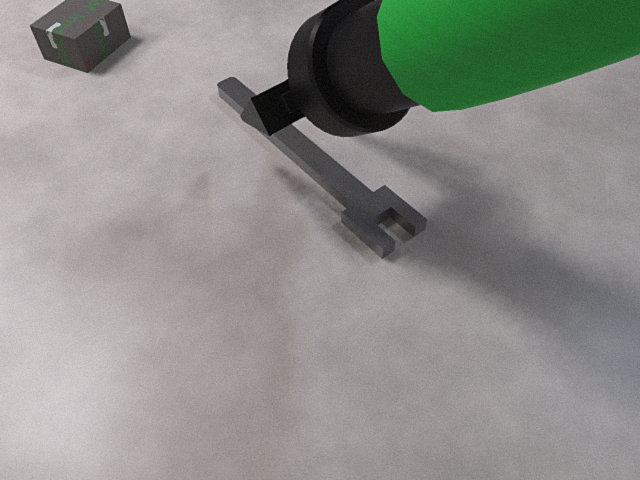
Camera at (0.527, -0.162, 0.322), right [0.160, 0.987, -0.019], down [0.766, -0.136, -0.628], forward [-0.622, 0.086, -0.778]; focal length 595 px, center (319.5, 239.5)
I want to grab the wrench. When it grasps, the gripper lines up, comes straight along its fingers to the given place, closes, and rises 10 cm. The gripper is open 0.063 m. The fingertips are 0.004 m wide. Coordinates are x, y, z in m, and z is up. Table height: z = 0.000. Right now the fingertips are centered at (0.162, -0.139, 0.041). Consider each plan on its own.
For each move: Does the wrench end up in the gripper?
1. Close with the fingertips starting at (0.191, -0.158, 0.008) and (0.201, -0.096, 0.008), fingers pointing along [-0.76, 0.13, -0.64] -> No
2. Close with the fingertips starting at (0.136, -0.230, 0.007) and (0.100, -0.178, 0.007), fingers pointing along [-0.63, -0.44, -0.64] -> No
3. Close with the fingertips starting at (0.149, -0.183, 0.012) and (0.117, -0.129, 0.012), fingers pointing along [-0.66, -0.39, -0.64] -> No
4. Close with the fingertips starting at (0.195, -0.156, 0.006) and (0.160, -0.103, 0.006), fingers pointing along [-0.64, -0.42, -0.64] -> Yes
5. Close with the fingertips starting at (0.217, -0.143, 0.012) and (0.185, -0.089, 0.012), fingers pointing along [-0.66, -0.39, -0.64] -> No
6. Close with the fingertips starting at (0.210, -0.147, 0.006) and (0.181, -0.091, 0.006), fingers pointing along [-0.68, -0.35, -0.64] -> Yes
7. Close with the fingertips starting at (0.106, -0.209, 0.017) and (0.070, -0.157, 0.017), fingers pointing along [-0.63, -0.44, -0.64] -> No
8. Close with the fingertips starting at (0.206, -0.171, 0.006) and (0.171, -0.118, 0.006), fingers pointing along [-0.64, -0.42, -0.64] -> Yes
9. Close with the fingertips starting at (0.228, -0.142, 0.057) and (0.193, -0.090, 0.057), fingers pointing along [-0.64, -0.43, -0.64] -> No
